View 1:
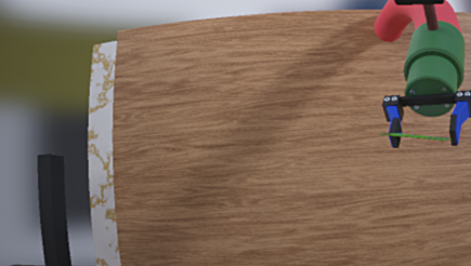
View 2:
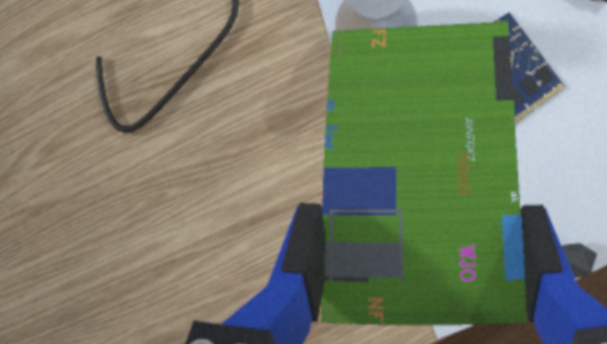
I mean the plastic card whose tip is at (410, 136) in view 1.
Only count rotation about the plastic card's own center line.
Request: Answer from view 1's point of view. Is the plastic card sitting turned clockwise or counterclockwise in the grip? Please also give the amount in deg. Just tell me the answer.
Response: Clockwise, 8°
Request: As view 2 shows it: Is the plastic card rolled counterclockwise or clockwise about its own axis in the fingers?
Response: Counterclockwise
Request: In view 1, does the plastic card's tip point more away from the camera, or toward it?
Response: Toward
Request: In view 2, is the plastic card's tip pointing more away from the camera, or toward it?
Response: Away
